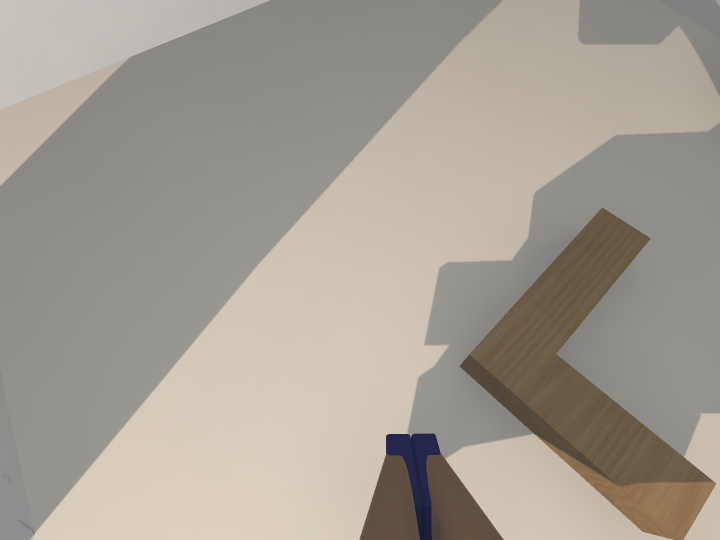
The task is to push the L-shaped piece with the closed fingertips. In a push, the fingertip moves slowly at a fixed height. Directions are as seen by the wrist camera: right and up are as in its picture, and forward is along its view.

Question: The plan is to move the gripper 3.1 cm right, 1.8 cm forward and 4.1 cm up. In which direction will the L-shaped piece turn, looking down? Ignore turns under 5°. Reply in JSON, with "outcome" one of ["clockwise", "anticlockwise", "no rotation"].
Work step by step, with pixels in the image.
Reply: The push goes from [411, 461] to [488, 324].
In the image, it goes mostly up.
The center of mass is at [570, 352]. Projected to the push's height, it's at [575, 349].
The push's line passes left of the center of mass.
Pushing up, left of the center of mass, turns it clockwise.
Answer: {"outcome": "clockwise"}
